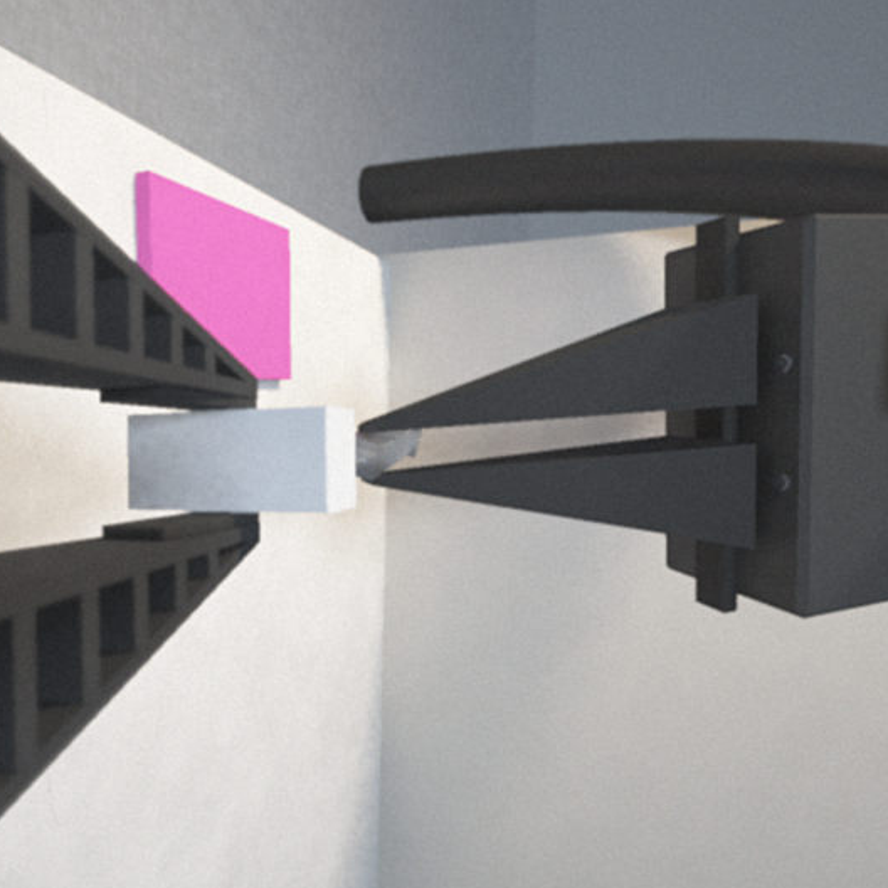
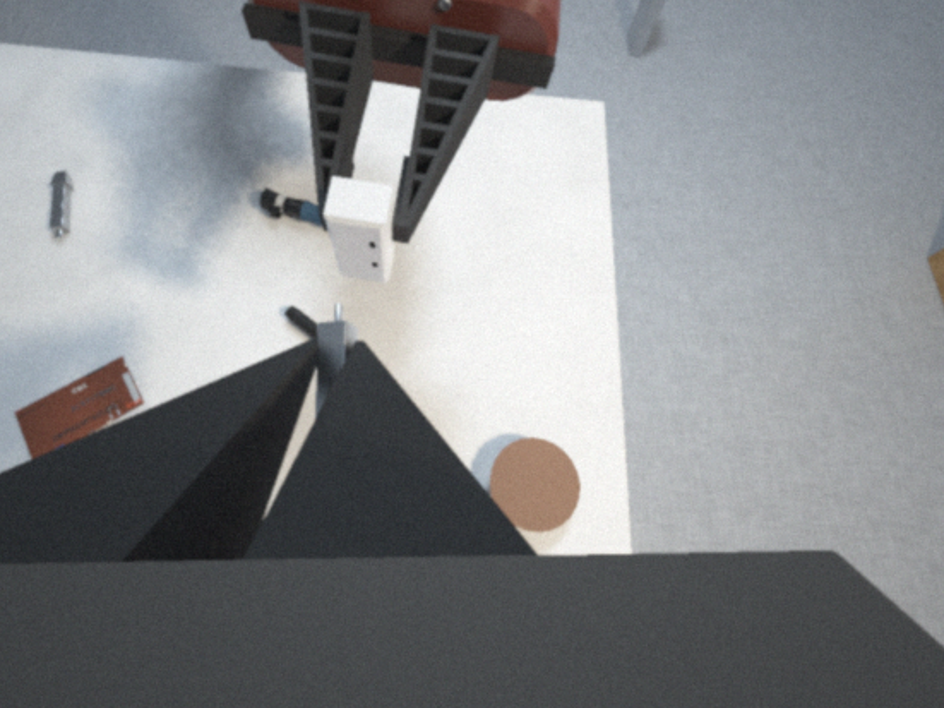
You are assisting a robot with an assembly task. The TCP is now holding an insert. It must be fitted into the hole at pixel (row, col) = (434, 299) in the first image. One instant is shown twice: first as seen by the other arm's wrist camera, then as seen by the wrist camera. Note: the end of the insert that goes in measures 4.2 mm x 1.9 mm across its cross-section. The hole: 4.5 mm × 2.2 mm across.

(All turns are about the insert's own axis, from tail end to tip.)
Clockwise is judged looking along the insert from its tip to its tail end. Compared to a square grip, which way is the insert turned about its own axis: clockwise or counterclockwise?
clockwise
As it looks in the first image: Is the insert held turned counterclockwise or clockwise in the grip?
clockwise
